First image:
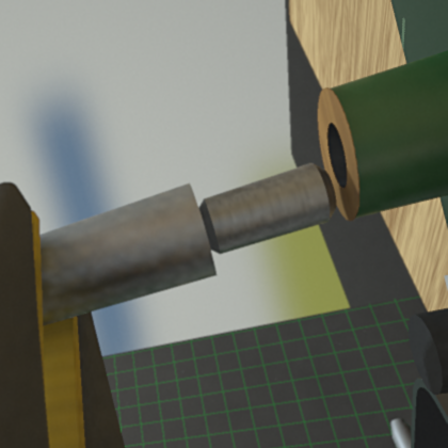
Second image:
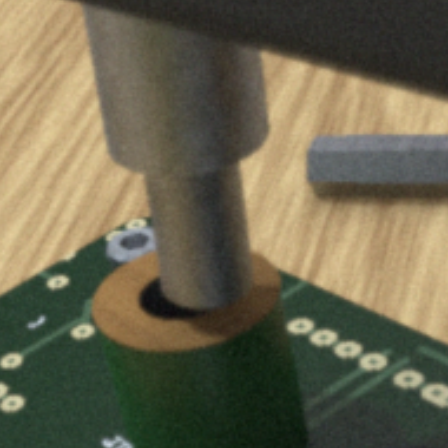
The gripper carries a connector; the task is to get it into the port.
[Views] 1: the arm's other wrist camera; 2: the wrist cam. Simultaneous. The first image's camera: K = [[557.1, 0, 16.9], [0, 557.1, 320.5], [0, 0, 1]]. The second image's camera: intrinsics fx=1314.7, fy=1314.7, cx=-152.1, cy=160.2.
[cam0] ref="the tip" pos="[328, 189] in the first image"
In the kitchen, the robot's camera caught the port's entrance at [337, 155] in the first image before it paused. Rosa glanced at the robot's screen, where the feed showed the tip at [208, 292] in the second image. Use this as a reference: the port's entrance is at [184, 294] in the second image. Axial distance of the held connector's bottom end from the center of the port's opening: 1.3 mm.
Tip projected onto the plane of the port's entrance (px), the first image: [344, 185]
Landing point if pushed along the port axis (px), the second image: [212, 309]
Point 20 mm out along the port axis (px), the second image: [116, 7]
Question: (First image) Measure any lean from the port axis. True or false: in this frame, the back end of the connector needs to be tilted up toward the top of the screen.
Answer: True
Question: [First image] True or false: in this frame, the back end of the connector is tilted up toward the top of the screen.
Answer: False
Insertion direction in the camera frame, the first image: [0.91, -0.21, -0.34]
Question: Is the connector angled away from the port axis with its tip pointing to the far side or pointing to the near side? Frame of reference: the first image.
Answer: Far side
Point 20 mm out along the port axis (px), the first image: [116, 218]
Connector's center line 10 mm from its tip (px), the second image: [188, 151]
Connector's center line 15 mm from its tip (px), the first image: [161, 242]
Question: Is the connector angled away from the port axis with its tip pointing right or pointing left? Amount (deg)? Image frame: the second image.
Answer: 4 degrees left
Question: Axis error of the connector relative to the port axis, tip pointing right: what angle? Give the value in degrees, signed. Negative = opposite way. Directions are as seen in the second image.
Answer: -4
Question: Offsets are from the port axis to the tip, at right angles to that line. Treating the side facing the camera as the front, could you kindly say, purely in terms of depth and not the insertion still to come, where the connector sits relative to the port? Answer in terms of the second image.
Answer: In front of it
